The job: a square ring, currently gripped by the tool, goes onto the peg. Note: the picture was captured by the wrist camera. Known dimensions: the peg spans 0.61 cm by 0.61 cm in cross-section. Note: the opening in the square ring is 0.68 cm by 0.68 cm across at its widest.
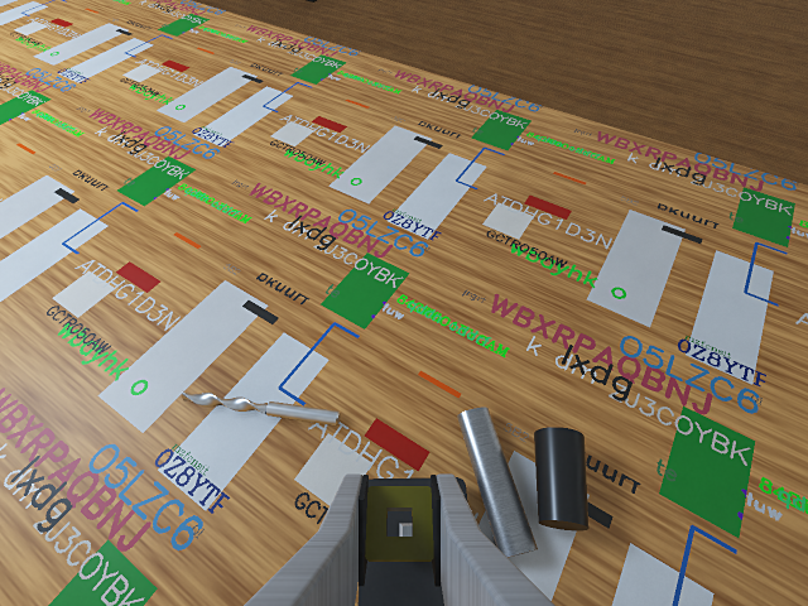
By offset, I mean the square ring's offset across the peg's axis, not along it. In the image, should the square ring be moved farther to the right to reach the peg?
Yes
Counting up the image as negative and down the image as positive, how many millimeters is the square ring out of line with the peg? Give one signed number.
-0.6 mm
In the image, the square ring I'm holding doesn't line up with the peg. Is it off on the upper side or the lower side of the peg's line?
upper
